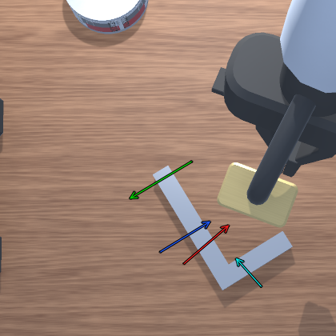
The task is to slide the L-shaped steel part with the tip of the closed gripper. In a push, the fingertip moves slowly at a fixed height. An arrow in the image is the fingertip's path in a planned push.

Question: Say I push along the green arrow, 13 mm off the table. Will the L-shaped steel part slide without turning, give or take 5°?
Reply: No

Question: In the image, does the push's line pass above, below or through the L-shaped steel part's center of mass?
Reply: Above it

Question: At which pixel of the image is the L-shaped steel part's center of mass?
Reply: [215, 236]

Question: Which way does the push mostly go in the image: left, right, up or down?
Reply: left

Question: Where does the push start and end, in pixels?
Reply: From [191, 161] to [130, 198]
